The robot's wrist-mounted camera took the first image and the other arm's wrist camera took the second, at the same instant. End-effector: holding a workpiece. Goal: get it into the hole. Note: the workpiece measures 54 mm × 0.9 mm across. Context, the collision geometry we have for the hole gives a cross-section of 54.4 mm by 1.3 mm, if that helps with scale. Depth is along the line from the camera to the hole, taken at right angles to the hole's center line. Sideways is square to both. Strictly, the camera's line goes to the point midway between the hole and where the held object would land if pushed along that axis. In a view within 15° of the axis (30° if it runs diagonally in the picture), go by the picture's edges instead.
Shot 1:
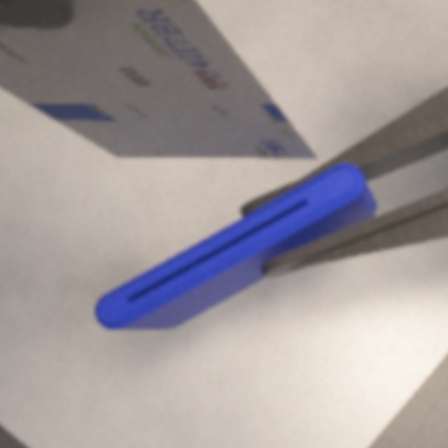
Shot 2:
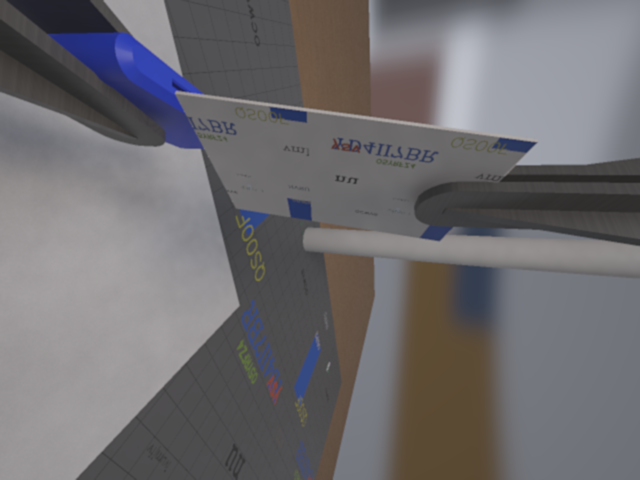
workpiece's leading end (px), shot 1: (217, 156)
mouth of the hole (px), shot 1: (216, 251)
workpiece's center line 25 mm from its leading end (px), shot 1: (169, 117)
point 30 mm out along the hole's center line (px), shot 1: (166, 235)
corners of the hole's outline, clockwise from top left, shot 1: (128, 297), (300, 201), (303, 205), (130, 301)
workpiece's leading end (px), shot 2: (213, 165)
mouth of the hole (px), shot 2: (219, 117)
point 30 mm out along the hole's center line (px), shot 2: (297, 118)
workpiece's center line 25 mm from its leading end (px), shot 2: (285, 176)
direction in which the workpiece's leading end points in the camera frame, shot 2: [-0.98, -0.16, 0.07]
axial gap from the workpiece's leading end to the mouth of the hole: 5 mm
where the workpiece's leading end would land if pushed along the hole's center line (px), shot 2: (200, 164)
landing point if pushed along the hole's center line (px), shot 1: (223, 161)

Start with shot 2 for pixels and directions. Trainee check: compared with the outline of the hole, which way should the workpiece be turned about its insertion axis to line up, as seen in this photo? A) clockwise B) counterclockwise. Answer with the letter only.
B

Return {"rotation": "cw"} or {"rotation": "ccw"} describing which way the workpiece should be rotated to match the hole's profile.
{"rotation": "ccw"}

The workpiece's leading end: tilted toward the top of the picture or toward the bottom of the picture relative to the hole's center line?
up

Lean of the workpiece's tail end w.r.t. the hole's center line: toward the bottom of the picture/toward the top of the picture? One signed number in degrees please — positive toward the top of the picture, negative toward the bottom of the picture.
-6

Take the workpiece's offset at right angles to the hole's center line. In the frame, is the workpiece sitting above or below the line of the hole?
Below

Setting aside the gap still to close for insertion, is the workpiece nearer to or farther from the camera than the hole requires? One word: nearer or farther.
nearer

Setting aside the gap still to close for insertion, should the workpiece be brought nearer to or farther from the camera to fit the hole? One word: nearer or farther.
farther
